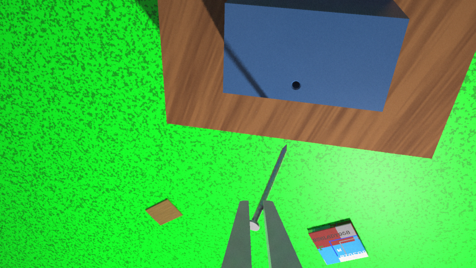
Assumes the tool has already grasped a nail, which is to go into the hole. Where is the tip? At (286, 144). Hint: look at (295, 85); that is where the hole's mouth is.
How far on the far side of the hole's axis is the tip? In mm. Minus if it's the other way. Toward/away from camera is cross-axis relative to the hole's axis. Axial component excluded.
31.2

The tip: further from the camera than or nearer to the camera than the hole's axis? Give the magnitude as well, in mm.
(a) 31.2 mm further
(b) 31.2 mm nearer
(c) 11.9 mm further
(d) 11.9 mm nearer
a

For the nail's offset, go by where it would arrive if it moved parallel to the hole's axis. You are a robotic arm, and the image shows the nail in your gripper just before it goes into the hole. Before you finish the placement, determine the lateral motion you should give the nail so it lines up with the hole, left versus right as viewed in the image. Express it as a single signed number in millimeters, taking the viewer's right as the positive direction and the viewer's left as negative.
+1.0 mm

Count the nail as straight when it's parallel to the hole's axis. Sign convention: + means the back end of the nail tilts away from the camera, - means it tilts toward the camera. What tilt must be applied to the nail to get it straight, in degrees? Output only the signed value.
-11

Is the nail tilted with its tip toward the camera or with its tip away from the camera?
It's tilted 11° with its tip toward the camera.

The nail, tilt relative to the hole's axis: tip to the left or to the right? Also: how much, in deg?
11° right

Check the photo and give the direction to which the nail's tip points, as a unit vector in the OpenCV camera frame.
[0.37, -0.64, 0.68]

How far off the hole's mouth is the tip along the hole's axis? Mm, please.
9.7 mm

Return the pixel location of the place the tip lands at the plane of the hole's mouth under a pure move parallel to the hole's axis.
(287, 135)

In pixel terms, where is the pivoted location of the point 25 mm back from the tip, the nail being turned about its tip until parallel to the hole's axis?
(283, 172)

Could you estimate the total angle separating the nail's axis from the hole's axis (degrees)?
16
